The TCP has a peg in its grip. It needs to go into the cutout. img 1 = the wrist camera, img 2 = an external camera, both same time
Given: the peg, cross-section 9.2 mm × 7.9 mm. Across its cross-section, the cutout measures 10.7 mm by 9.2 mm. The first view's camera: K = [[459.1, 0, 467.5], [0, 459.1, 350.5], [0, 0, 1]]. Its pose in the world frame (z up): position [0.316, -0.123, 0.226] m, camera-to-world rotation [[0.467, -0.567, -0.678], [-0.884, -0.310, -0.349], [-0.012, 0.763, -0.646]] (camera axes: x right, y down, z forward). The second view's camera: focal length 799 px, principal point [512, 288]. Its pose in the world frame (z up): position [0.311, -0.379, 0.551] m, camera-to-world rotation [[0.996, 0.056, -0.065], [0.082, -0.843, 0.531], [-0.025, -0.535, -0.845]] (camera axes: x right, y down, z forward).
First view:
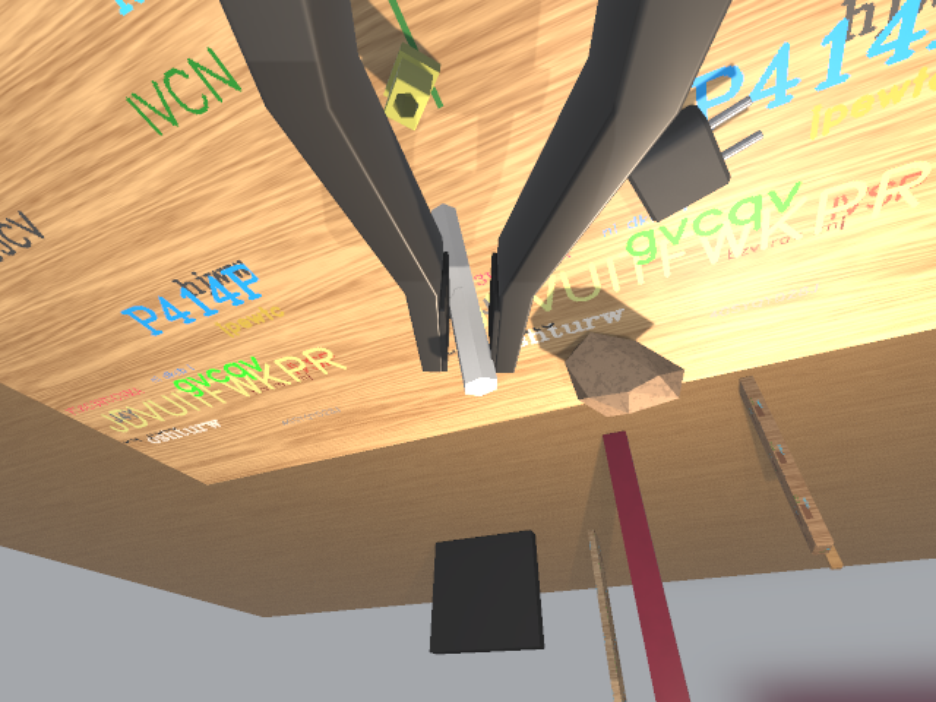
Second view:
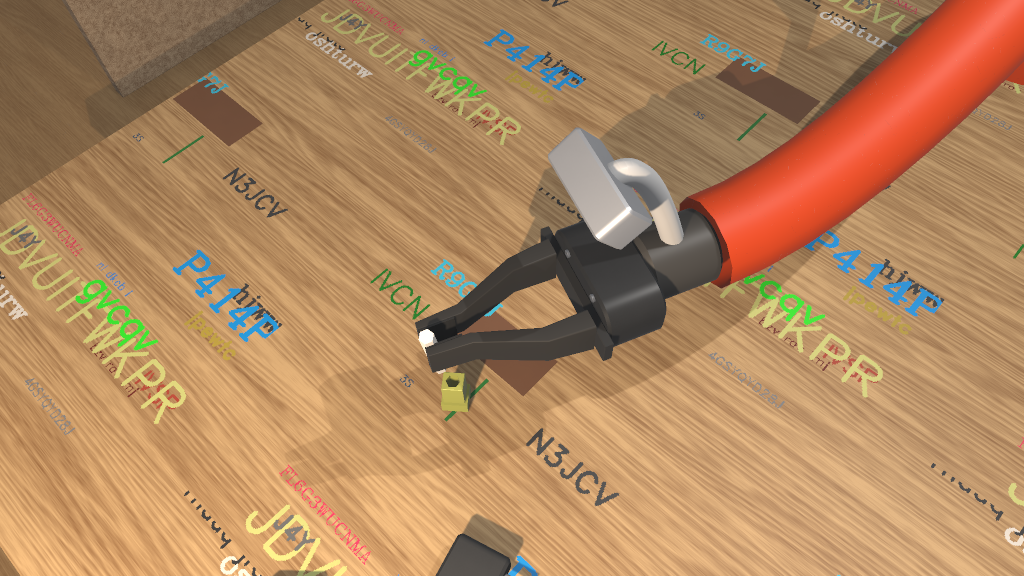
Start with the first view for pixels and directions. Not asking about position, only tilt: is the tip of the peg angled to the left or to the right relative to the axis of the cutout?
left

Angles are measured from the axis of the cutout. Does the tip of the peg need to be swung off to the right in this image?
Yes.

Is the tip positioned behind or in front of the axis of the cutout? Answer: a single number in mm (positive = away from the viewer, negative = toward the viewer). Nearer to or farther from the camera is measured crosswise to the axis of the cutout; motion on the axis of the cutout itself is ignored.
5.4

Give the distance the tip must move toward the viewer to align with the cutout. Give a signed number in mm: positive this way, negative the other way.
5.4

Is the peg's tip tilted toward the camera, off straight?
Yes.

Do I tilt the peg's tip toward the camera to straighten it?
No.
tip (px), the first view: [443, 215]
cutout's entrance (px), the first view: [405, 105]
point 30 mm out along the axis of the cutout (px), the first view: [397, 140]
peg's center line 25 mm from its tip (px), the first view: [455, 268]
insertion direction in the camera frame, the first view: [0.01, -0.76, 0.65]
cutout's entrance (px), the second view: [452, 381]
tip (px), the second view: [440, 367]
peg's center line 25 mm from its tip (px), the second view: [435, 356]
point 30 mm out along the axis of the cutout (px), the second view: [449, 362]
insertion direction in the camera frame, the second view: [0.03, 0.53, 0.84]
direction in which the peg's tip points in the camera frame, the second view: [0.04, 0.35, 0.94]
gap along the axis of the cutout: 61.8 mm
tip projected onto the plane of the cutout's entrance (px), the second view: [449, 406]
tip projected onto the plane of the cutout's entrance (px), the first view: [450, 130]
